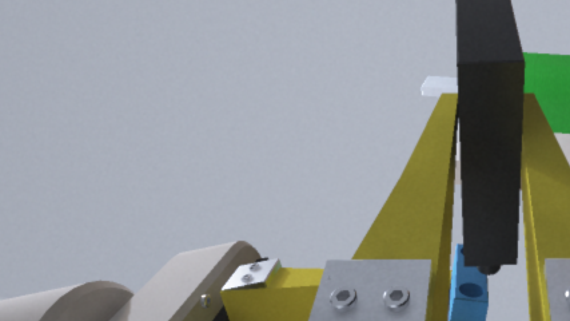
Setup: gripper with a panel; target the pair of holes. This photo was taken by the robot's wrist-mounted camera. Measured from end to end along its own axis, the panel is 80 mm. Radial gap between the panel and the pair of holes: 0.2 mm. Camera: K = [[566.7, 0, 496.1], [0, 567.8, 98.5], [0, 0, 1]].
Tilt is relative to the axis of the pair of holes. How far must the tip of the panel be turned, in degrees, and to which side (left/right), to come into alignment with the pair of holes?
7 degrees, left

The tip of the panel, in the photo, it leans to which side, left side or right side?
right

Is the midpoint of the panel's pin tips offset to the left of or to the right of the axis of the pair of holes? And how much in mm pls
3 mm right

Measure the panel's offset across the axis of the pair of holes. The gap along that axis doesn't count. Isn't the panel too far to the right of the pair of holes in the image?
Yes

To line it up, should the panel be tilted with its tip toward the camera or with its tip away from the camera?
Tilt it 20° with its tip toward the camera.

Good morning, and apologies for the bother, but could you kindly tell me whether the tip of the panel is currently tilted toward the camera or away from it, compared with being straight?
Away

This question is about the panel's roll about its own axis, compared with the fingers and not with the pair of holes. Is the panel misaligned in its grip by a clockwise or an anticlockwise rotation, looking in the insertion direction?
Anticlockwise

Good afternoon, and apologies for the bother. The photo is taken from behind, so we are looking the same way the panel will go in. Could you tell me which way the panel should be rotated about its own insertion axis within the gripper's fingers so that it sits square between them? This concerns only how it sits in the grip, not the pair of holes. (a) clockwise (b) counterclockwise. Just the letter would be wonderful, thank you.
a

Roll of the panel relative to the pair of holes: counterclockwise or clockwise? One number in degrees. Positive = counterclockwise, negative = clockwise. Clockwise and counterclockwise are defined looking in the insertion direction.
3

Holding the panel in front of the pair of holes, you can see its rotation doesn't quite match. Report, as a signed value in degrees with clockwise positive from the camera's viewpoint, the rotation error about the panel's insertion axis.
-3 degrees

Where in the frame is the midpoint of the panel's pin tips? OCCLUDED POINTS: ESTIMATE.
(486, 238)

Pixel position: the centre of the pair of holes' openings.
(471, 269)

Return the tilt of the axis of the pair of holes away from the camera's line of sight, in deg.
60

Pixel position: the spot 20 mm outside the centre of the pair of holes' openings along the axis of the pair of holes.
(480, 216)

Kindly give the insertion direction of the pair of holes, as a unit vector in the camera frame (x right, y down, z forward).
[-0.16, 0.96, 0.22]

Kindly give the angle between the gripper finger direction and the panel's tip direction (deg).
90

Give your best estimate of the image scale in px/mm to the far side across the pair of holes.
1.5

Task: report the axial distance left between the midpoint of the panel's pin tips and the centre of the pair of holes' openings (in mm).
12

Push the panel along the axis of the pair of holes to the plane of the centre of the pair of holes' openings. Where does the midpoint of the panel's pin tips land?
(481, 270)

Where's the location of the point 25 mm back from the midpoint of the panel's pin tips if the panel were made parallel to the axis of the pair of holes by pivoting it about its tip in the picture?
(498, 168)

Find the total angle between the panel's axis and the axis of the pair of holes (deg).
21
